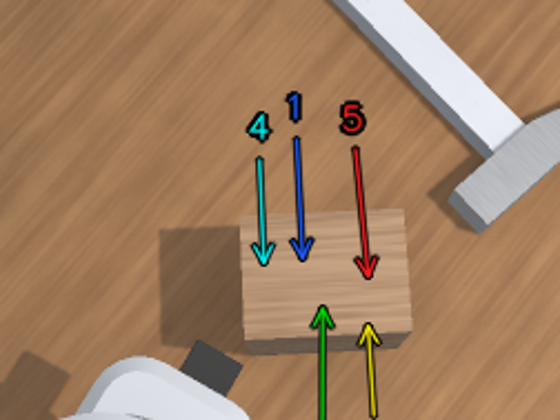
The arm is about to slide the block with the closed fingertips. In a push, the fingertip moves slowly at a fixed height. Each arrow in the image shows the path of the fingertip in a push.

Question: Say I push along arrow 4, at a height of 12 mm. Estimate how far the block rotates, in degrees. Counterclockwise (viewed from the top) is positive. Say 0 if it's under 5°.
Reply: 41
